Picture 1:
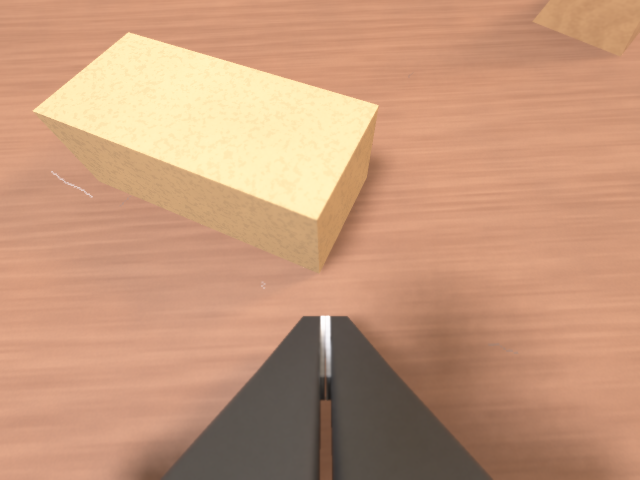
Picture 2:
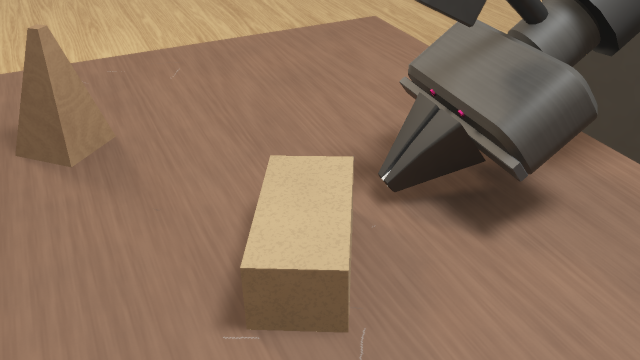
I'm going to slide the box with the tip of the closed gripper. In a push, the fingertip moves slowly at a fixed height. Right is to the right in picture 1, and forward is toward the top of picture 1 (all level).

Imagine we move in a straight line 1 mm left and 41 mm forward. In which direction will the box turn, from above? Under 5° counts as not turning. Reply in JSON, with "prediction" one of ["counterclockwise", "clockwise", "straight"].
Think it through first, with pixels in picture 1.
The push goes from (325, 326) to (320, 215).
In picture 1, it goes mostly up.
The center of mass is at (220, 148). Projected to the push's height, it's at (224, 159).
The push's line passes right of the center of mass.
Pushing up, right of the center of mass, turns it counterclockwise.
Answer: {"prediction": "counterclockwise"}
